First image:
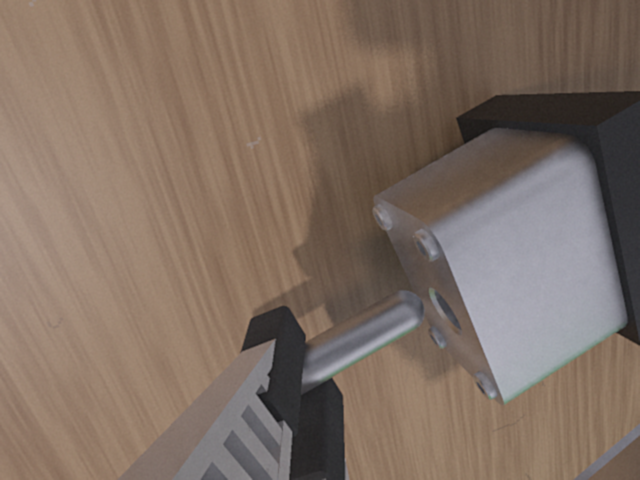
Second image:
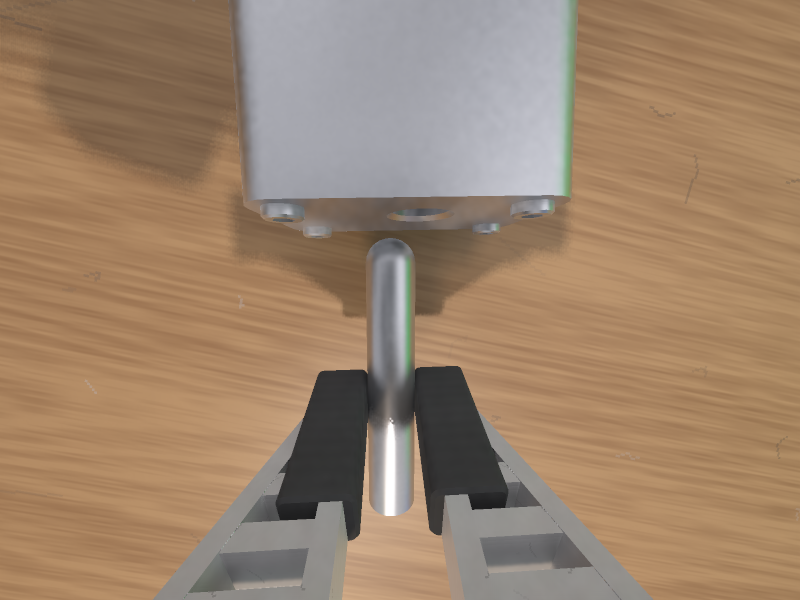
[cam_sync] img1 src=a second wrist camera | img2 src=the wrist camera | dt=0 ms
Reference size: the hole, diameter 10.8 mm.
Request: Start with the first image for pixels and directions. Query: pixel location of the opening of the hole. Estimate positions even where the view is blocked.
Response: [444, 311]
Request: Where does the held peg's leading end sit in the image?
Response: [421, 301]
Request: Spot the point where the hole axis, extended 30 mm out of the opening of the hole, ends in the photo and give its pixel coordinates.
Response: [333, 380]
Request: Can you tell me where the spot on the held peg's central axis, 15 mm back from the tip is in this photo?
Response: [363, 334]
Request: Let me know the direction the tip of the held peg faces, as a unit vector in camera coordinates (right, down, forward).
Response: [0.88, -0.47, 0.09]
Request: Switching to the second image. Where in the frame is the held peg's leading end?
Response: [390, 238]
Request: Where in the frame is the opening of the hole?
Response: [420, 215]
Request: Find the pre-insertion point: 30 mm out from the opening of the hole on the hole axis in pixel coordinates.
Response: [422, 371]
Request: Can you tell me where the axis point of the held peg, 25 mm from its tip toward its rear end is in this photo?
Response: [391, 366]
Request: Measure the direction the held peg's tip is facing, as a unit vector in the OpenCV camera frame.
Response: [0.00, -0.99, -0.12]
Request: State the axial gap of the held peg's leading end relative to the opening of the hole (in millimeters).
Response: 4.1
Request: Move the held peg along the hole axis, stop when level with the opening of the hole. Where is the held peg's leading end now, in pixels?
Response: [389, 216]
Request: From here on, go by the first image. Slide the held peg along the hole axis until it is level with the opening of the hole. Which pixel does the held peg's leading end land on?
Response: [436, 292]
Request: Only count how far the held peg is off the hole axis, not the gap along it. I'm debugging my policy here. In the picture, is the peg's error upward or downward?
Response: Upward
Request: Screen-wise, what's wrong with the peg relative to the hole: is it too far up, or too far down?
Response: It's too far up on the screen.
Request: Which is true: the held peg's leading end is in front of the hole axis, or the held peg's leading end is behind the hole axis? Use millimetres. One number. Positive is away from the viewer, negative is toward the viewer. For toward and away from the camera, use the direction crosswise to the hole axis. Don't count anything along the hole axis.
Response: -3.3
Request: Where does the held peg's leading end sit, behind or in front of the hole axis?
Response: in front
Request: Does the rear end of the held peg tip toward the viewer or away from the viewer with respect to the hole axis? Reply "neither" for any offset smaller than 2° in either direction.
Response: neither
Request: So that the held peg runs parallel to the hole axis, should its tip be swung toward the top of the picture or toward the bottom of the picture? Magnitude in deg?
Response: 2° up
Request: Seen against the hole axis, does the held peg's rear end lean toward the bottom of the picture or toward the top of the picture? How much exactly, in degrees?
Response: 2° up
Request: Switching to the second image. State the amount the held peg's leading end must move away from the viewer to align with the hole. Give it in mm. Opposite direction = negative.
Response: 0.2
